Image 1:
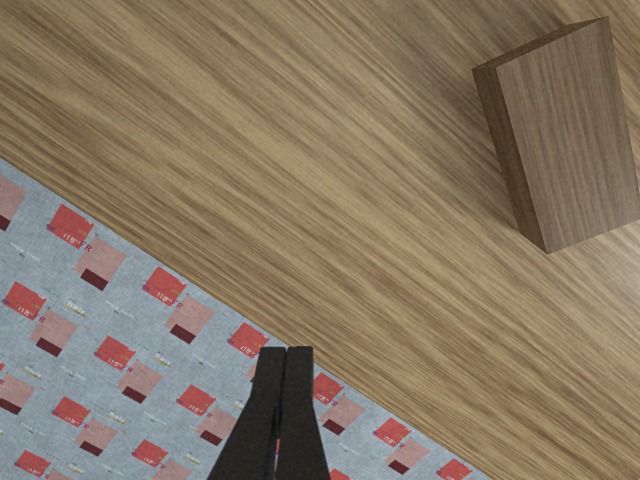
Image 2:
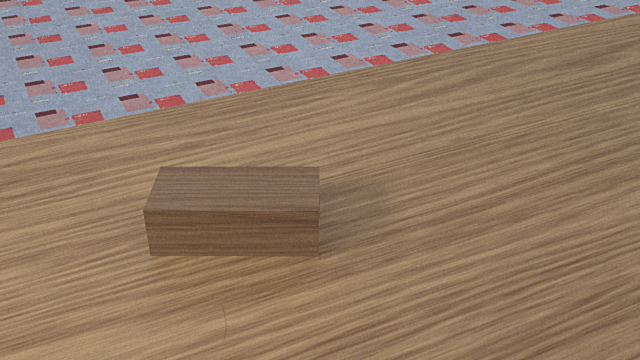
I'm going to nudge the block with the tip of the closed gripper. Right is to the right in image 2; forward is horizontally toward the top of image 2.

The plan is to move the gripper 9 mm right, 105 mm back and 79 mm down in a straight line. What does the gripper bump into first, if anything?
The block
